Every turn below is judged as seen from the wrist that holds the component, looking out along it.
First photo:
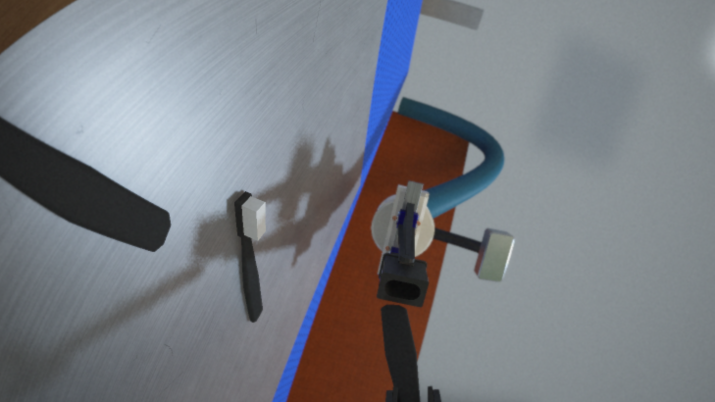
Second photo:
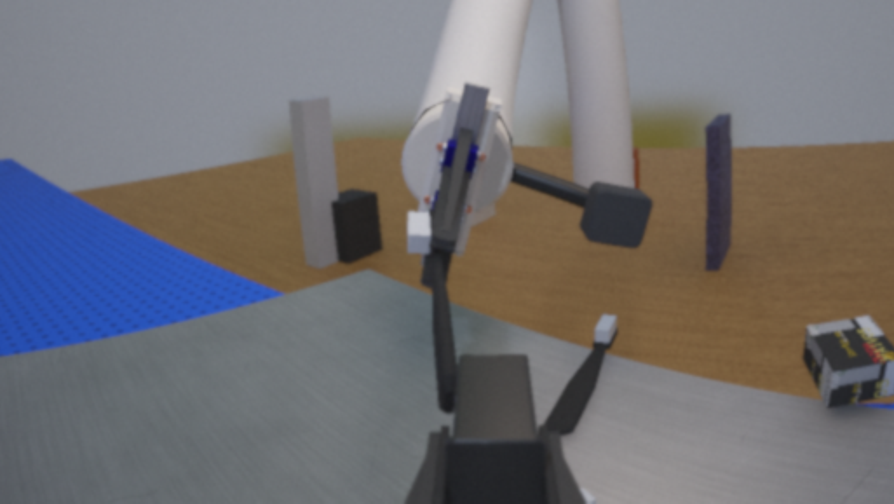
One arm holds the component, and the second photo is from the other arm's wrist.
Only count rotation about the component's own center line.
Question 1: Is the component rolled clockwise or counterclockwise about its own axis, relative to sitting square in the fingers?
Clockwise
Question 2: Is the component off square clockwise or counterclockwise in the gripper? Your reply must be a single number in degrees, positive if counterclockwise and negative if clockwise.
-9
